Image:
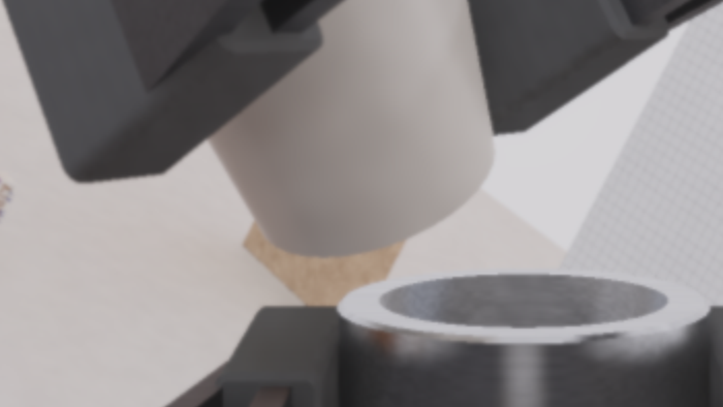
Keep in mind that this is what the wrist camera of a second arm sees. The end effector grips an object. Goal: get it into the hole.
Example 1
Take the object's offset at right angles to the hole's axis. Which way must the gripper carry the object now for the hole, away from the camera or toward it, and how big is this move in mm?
Away from the camera, 2.8 mm.

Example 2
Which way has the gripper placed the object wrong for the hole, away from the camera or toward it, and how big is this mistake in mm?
Toward the camera, 2.8 mm.

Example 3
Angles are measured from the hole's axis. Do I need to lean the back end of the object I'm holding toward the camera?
No.

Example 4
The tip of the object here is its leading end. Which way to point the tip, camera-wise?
Toward the camera.

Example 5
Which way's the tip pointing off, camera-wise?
Away from the camera.

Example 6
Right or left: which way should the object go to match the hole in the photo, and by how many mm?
Right, 12.2 mm

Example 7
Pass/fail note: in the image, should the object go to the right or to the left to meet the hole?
To the right

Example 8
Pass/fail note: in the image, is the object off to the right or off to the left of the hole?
Off to the left

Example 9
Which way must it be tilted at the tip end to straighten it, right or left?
left

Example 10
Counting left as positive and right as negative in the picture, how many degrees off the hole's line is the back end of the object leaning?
16°

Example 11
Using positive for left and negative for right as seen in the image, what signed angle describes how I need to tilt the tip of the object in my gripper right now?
16°
